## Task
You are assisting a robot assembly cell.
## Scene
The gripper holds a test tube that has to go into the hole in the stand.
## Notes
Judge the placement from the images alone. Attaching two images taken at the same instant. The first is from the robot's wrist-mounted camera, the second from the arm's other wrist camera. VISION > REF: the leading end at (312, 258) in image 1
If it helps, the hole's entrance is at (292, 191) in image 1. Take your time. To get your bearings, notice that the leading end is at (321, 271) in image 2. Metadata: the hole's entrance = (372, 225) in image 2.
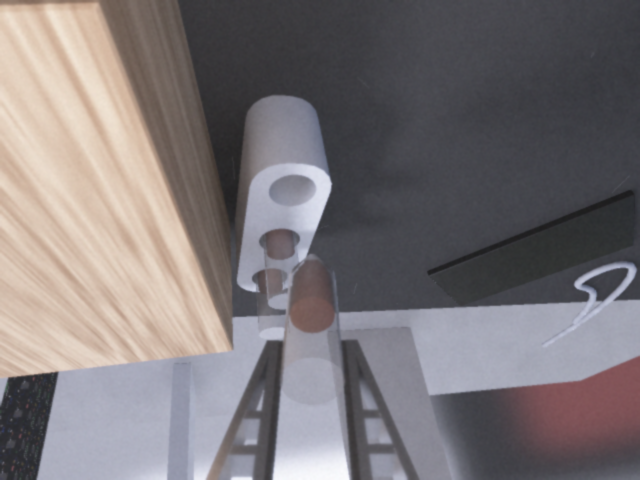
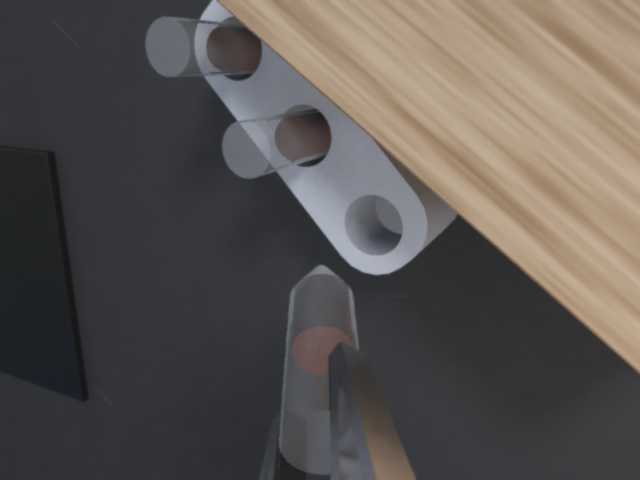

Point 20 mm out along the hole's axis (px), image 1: (298, 237)
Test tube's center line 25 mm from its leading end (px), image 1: (312, 307)
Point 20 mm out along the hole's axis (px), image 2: (341, 246)
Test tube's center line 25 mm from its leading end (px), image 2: (322, 339)
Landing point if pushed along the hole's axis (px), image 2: (370, 237)
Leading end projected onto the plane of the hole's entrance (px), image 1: (301, 187)
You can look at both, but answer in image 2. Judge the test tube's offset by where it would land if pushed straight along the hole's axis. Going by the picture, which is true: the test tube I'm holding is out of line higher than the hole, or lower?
lower
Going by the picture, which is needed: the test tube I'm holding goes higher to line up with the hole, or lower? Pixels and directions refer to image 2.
higher
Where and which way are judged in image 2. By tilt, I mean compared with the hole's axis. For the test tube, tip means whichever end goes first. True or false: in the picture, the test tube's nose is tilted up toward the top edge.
True
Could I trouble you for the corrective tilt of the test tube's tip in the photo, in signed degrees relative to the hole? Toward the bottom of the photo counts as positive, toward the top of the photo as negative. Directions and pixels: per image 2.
+10°
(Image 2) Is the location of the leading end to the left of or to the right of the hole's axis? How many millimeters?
1 mm left
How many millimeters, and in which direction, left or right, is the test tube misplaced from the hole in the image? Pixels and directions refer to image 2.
1 mm, left
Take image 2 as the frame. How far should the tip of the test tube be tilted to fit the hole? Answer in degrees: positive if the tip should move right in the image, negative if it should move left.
+27°
